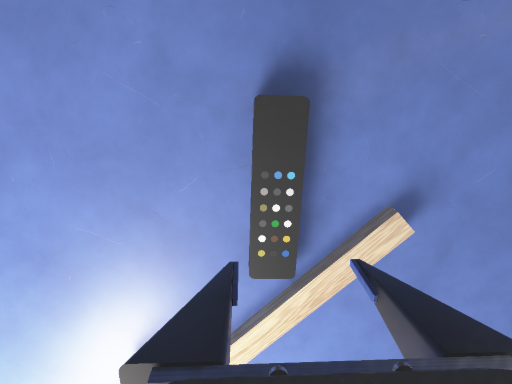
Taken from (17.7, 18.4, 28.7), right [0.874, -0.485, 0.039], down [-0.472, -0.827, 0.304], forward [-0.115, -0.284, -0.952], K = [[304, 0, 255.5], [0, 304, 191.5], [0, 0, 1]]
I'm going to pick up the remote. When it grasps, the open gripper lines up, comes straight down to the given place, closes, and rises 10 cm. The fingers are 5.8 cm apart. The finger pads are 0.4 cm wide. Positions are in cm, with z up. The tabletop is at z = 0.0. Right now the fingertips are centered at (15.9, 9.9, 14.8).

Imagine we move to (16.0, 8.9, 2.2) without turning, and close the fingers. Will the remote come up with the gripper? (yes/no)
no

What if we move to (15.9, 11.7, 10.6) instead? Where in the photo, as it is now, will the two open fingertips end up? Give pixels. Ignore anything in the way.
(225, 208) and (316, 206)

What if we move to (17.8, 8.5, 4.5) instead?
(268, 202) and (335, 202)
